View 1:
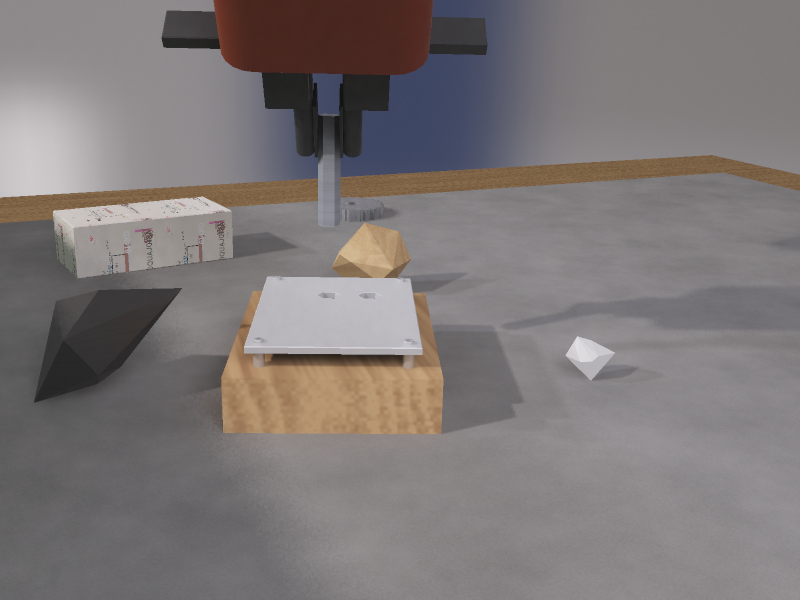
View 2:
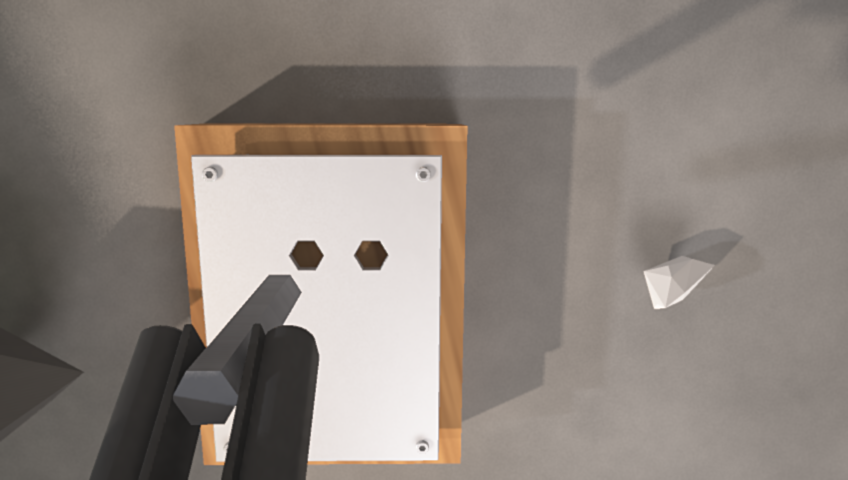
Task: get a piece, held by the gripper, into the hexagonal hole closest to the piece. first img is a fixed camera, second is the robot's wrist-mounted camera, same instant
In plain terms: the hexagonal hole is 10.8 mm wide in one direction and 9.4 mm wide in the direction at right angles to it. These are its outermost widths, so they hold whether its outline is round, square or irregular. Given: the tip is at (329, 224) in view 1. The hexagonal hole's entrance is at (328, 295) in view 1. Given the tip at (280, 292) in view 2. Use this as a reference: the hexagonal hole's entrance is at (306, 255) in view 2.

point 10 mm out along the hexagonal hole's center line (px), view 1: (328, 275)
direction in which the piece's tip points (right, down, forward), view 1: [-0.02, 0.95, 0.31]
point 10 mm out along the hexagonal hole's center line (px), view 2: (300, 264)
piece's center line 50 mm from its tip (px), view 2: (209, 393)
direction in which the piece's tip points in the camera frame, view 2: [-0.01, -0.21, 0.98]
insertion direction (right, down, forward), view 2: [-0.01, -0.21, 0.98]
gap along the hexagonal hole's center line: 35.1 mm
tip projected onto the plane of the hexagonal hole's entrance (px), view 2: (306, 255)
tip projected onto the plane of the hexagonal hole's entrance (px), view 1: (328, 295)
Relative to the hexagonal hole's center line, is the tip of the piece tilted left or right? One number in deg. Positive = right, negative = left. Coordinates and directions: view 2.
0
